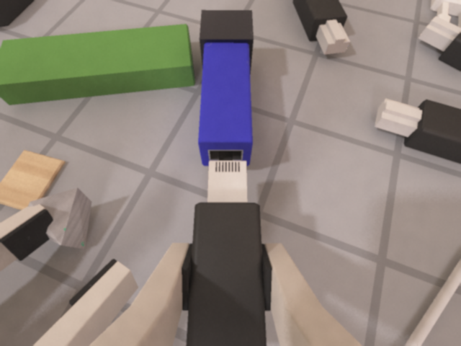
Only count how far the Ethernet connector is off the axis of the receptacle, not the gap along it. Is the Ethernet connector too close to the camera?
Yes.

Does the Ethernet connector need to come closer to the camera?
No.

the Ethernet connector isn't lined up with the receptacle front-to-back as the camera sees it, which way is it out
forward, toward the camera

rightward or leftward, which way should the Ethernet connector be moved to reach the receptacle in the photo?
leftward

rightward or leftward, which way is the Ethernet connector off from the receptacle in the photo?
rightward
